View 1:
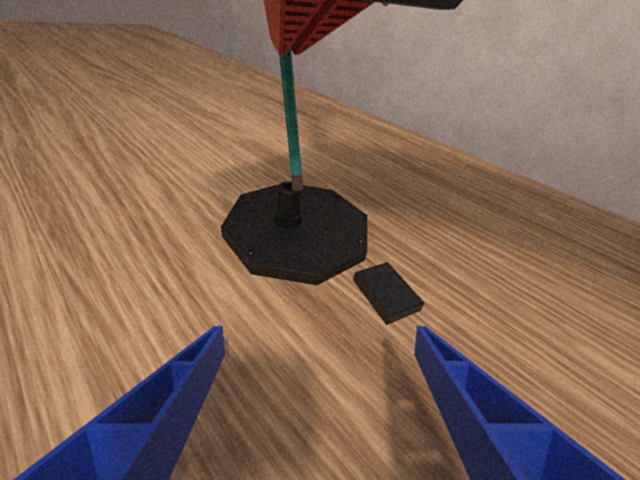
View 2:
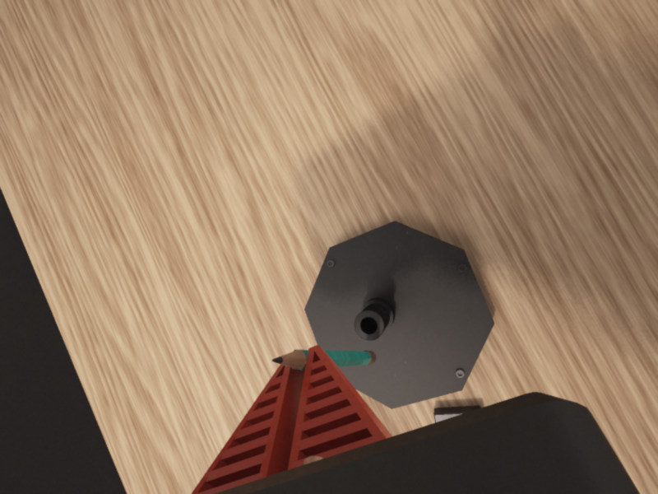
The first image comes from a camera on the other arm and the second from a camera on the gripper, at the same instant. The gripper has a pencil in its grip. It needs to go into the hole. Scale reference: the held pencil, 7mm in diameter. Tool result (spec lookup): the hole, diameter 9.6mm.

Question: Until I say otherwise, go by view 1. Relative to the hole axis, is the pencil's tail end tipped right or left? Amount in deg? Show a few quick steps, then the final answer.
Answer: Leading end at (297, 190)
50 mm back along its center line: (290, 105)
If it were straight, that would be at (303, 110)
The difference has a component of 14.0 px left
At about 1.8 px/mm, that's 14.0 / 1.8 = 7.8 mm
Its tail end leans asin(7.8 / 50) = 9° that way, so its leading end points right
Answer: Left, 9 deg
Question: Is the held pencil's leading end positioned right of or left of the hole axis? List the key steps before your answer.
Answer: Leading end at (297, 190), hole at (289, 186)
Gap along the axis ≈ 6.6 mm
Pushed straight in, it lands at (297, 198)
Its miss has a component of 8.6 px right
Scale that way ≈ 1.48 px/mm
Offset = 8.6 / 1.48 = 5.8 mm
Answer: Right
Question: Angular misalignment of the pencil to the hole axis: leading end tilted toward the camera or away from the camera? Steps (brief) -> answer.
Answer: If it were straight, the pencil would be seen about 59° from end-on
It's seen about 74° from end-on
Its tail end leans 74 - 59 = 15° away from the camera, so its leading end points toward the camera
Answer: Toward
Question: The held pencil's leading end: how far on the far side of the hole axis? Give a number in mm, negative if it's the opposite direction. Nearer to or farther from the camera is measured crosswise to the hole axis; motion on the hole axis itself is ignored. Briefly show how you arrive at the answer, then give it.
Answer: View 1: leading end at (297, 190), hole at (289, 186)
View 2: leading end at (370, 357), hole at (368, 325)
Let g be the gap along the axis, d the offset away from view 1's camera, and s the offset to the right in view 1
s ≈ 5.8 mm
In view 1 it looks -1.6 mm out along the axis: 0.86 g + 0.51 d - 0.01 s = -1.6
In view 2 it looks 12.1 mm out along the axis: 0.31 g - 0.87 d - 0.39 s = 12.1
Solving: g = 6.6 mm, d = -14.2 mm
Answer: -14.2
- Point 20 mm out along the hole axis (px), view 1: (290, 160)
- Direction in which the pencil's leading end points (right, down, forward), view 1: [0.06, 0.90, 0.43]
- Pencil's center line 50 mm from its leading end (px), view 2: (337, 358)
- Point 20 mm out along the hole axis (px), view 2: (360, 335)
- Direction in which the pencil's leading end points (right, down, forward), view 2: [0.36, 0.26, 0.90]
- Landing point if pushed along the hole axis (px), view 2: (372, 353)
